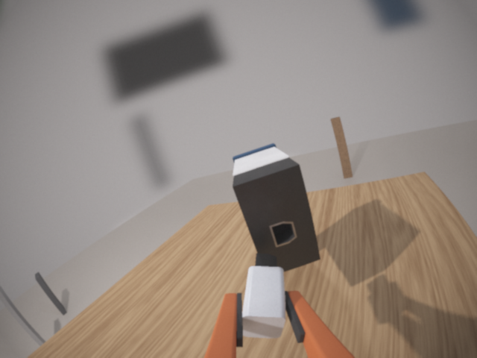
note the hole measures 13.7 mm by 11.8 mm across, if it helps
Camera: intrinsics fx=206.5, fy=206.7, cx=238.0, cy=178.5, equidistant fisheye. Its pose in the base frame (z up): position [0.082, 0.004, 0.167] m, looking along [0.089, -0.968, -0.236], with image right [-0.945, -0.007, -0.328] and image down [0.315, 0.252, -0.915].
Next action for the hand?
Tilt the grasped workpiece's back end 8° right, pivoting on its leading end. Twist it 19° counterclockwise, as seen from its back end. Shift the grasped workpiece 14.5 mm right and 8.5 mm to the near side. Then push it straight in.
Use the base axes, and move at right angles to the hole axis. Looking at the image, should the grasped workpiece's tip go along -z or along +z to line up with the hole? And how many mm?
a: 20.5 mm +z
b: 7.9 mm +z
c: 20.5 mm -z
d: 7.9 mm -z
b
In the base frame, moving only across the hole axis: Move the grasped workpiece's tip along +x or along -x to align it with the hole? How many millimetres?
14.8 mm -x
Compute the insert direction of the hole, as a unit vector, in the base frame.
[0.00, -1.00, 0.00]
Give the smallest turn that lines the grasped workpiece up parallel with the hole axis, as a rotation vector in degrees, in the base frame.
[1, 0, 8]
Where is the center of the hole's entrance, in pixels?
(283, 233)
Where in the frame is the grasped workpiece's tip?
(265, 262)
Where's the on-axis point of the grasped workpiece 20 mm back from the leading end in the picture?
(264, 288)
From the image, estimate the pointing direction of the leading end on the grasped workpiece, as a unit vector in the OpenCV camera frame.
[0.13, -0.30, 0.94]
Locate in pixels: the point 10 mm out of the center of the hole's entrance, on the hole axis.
(287, 242)
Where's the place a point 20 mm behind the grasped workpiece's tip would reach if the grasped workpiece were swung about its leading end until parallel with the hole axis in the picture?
(269, 286)
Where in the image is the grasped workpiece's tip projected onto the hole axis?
(287, 243)
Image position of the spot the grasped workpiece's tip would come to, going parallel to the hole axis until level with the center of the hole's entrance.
(263, 251)
